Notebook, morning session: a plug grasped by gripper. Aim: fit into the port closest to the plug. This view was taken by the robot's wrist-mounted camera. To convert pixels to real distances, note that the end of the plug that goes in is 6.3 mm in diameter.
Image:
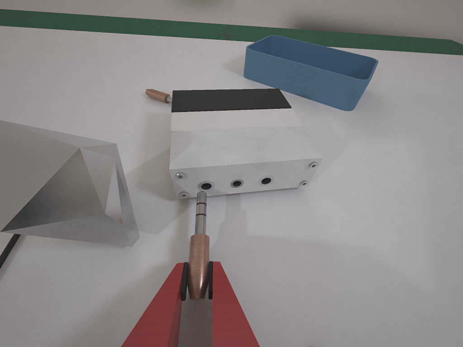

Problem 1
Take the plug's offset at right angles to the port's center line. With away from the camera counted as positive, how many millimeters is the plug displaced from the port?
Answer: 2 mm

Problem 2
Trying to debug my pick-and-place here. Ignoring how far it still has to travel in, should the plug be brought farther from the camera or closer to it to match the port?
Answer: Closer

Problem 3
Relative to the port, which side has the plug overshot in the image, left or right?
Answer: Left

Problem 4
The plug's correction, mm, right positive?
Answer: 3 mm

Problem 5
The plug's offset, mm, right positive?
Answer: -3 mm

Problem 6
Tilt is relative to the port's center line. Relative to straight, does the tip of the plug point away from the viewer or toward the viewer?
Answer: toward

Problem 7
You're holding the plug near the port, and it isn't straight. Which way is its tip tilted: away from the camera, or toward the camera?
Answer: toward

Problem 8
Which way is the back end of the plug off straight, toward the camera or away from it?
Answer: Away from the camera, by 3°.

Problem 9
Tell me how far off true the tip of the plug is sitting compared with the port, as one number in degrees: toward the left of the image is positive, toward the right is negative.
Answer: -6°

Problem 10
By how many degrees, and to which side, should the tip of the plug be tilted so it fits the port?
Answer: 6° to the left

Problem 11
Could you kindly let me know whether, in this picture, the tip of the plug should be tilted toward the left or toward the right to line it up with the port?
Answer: The tip should be tilted toward the left.
